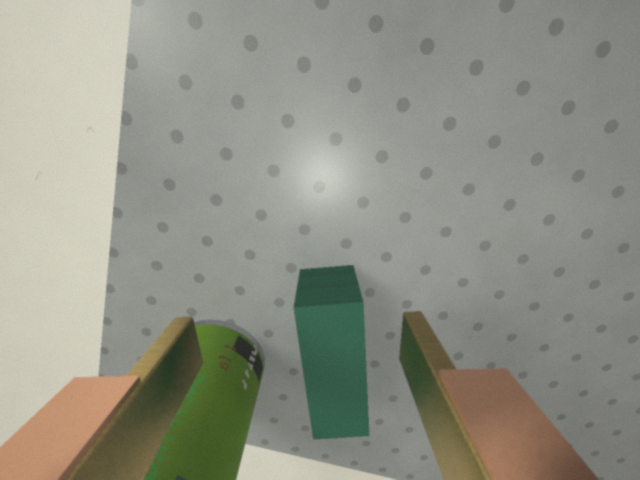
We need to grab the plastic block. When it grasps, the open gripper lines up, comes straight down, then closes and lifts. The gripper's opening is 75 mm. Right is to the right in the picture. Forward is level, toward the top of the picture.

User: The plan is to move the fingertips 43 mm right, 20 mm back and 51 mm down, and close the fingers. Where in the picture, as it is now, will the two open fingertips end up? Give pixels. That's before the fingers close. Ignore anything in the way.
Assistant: [316, 306] and [445, 303]

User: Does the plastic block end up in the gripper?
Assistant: No.
